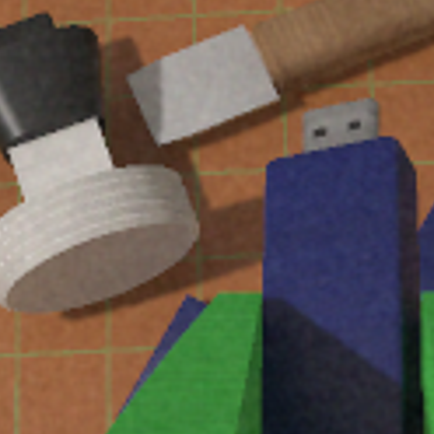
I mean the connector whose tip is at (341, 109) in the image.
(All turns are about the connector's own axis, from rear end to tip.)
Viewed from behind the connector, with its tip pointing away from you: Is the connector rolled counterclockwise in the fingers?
Yes
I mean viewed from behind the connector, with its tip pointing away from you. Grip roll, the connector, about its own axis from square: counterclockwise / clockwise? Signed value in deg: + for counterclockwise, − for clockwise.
19.2
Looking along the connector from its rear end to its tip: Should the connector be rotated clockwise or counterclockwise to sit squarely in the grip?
Clockwise
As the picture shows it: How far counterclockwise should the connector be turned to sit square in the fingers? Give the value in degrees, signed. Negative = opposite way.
-19.2
